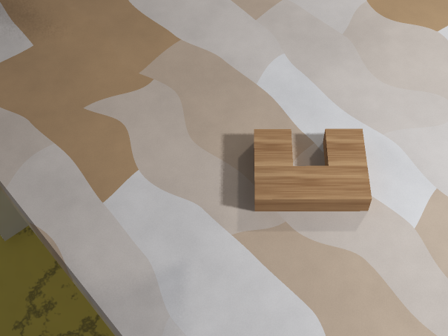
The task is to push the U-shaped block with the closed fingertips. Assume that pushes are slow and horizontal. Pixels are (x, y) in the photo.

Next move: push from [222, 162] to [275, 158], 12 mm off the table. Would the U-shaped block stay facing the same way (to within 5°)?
No.
